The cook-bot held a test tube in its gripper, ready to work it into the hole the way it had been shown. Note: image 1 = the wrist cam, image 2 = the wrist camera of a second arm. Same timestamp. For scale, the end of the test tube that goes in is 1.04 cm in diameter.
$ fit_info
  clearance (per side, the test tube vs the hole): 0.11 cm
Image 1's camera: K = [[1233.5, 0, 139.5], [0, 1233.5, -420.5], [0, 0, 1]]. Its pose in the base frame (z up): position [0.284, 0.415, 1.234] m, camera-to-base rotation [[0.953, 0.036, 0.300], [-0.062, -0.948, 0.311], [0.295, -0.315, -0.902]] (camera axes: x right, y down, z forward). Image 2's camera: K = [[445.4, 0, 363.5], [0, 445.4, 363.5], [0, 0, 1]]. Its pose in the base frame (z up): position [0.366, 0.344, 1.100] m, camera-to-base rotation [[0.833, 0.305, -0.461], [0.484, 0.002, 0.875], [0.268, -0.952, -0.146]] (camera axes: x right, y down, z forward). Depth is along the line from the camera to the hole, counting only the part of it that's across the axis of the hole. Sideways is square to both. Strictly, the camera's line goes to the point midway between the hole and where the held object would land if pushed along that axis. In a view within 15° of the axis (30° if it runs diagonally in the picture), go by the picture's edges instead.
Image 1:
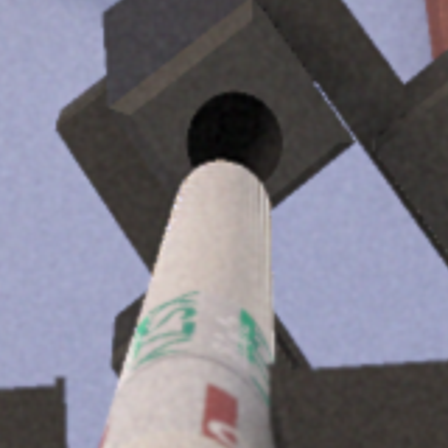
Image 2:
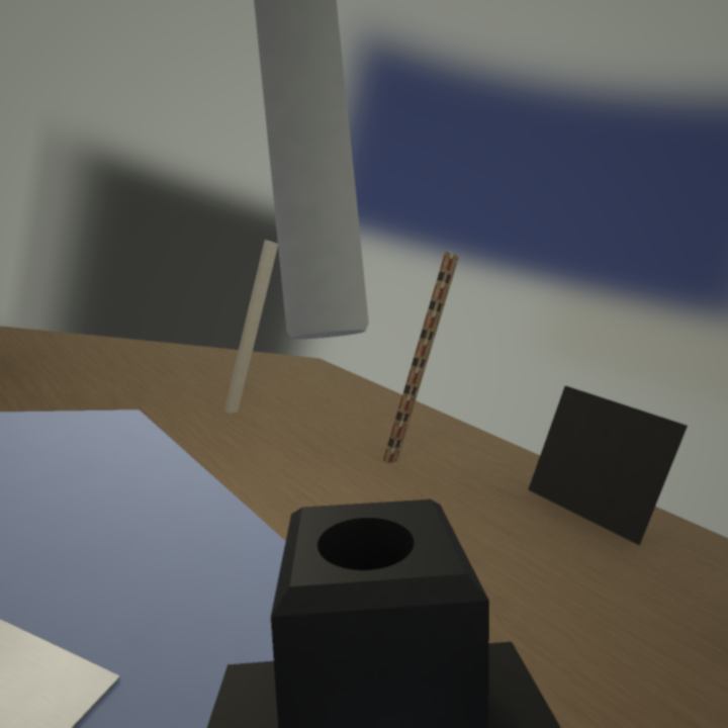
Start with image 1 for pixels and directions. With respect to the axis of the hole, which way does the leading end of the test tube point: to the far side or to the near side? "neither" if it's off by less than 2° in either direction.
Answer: Far side
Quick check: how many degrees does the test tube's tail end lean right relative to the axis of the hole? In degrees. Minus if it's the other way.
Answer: -5
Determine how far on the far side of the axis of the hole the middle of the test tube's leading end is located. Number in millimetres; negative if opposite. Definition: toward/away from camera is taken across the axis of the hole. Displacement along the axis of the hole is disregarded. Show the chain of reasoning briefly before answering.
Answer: Image 1: leading end at (222, 211), hole at (234, 142)
Image 2: leading end at (328, 334), hole at (365, 541)
Let g be the gap along the axis, d the offset away from image 1's camera, and s the offset to the right in image 1
s ≈ -4.1 mm
In image 1 it looks 5.7 mm out along the axis: 0.28 g + 0.96 d + 0.04 s = 5.7
In image 2 it looks 24.4 mm out along the axis: 0.86 g - 0.49 d - 0.1 s = 24.4
Solving: g = 26.9 mm, d = -1.7 mm
So: -1.7
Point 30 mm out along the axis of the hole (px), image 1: (268, 221)
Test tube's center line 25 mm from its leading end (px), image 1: (213, 277)
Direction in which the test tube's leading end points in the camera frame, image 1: [0.10, 0.26, 0.96]
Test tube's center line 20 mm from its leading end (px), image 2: (313, 177)
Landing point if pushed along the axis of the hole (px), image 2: (337, 532)
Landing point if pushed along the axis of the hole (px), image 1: (200, 142)
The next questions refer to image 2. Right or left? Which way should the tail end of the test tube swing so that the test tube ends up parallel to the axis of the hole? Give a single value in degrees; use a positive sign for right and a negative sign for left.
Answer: 3
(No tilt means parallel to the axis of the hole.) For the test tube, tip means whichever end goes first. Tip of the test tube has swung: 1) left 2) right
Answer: 2
